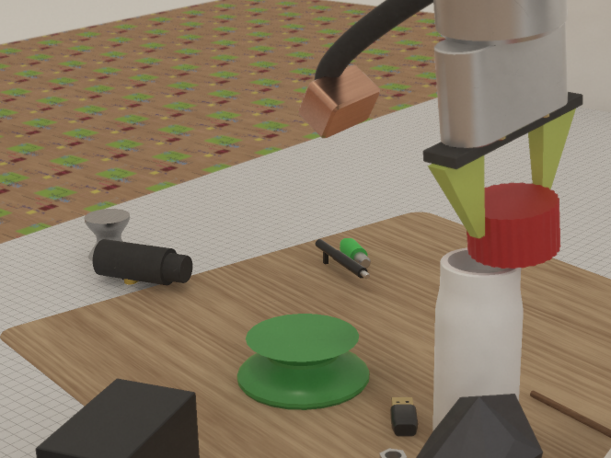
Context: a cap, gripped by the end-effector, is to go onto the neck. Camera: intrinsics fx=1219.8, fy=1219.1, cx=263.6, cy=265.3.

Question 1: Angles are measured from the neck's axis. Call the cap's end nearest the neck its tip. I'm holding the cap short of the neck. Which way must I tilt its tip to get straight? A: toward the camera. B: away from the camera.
A
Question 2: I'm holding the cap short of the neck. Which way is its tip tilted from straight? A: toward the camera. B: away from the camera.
B
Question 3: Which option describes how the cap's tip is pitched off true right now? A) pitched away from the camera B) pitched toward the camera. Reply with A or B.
A
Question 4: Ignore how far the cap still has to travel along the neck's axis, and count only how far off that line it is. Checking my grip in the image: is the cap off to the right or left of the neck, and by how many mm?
Right, 16.3 mm
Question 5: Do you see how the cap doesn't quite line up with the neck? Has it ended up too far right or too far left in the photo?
It's ended up too far right.
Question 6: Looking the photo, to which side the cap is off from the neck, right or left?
Right
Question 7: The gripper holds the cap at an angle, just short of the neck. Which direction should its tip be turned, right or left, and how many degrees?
Left, 5 degrees
